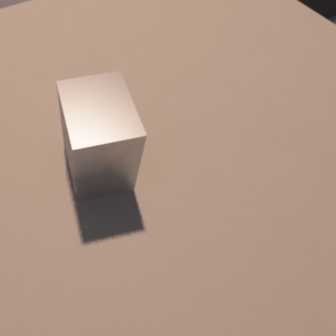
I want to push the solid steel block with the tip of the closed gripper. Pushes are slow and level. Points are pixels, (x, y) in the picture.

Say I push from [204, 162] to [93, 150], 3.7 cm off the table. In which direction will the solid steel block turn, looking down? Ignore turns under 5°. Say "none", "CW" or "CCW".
CW
